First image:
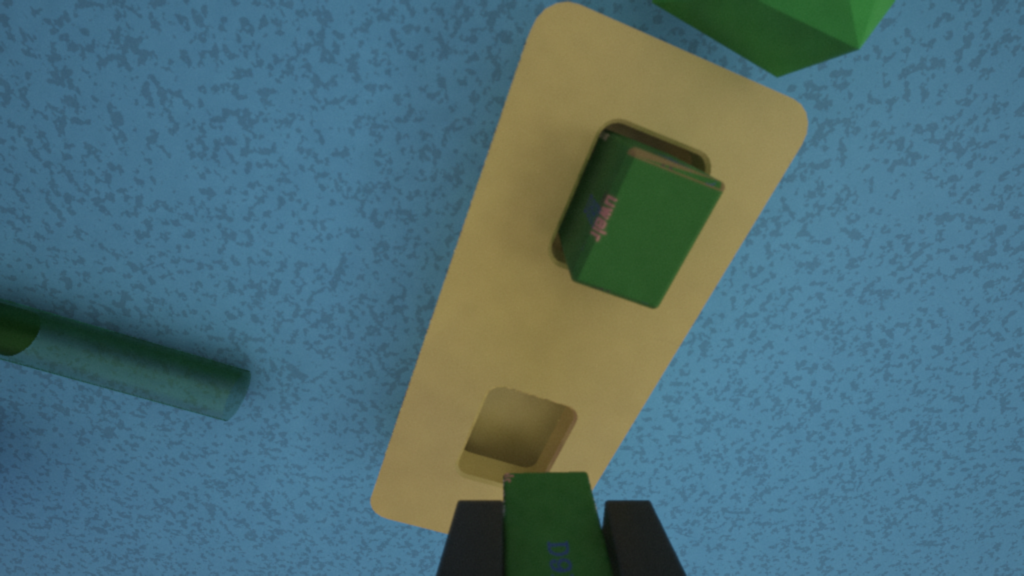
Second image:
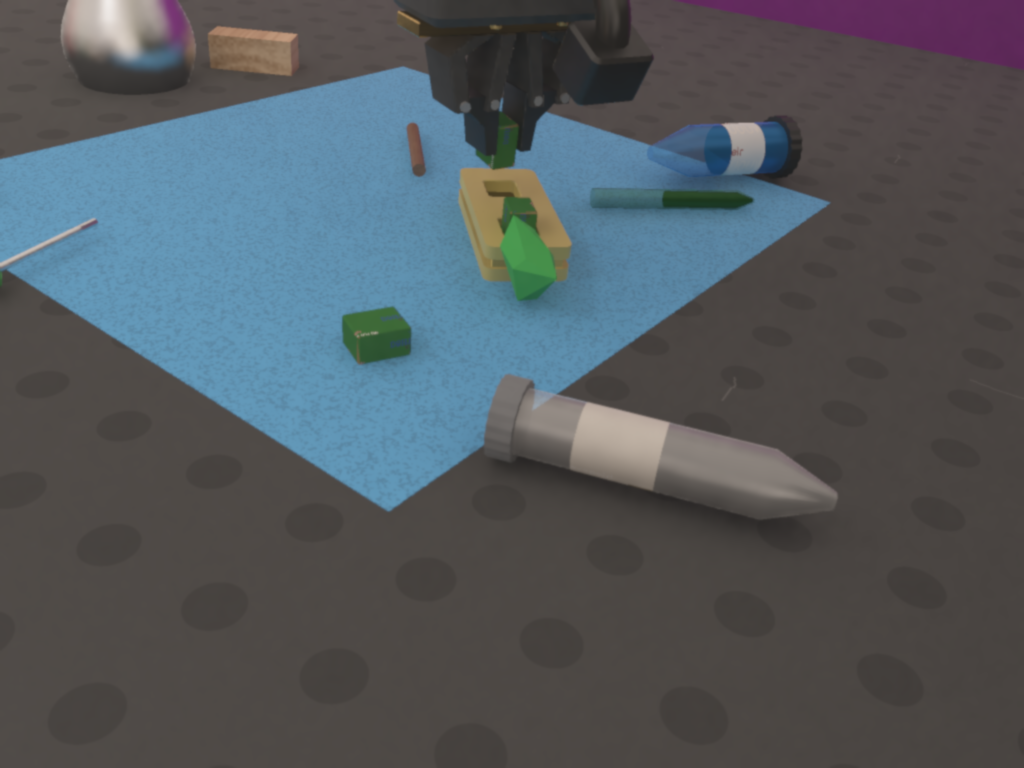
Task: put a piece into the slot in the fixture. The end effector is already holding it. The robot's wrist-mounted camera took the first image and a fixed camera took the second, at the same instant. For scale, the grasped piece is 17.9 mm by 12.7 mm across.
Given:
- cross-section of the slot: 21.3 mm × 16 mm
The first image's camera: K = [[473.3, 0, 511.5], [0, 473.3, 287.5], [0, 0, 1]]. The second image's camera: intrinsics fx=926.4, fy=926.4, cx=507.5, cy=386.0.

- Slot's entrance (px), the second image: [501, 188]
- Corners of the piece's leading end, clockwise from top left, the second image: [476, 155], [496, 152], [512, 166], [492, 170]
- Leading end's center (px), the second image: [494, 161]
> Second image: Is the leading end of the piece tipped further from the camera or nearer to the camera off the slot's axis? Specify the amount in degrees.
Further, 5°
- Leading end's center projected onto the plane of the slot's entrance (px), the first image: [539, 450]
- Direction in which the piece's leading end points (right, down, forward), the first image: [-0.03, -0.34, 0.94]
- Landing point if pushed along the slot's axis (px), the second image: [492, 188]
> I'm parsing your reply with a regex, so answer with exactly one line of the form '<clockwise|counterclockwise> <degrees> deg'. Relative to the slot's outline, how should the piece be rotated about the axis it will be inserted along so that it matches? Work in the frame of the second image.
clockwise 20 deg
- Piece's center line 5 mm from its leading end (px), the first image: [547, 542]
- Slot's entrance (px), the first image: [514, 443]
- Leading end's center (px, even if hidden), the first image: [543, 514]
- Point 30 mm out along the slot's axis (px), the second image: [507, 129]
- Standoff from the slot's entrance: 13.9 mm
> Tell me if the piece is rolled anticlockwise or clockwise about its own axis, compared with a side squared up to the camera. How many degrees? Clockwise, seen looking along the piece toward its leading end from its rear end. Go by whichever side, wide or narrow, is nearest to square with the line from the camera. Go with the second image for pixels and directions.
Anticlockwise, 32°
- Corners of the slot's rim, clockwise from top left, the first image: [492, 385], [578, 411], [534, 494], [454, 473]
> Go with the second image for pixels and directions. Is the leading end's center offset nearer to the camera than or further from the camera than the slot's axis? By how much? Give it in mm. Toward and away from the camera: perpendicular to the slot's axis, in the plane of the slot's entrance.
Nearer, 1.0 mm
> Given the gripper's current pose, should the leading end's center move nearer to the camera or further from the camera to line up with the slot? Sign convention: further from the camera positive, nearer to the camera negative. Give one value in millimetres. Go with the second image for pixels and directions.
1.0
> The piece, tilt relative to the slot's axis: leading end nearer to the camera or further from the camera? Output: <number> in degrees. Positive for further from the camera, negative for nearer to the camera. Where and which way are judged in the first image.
4
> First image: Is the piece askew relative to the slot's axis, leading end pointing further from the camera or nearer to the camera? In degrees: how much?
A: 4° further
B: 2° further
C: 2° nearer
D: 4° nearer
A
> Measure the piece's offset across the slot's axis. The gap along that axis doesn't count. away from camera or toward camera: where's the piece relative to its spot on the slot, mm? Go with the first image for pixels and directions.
away from camera, 1.8 mm
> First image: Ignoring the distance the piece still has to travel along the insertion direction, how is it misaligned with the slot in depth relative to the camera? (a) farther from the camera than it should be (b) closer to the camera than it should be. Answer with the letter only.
a
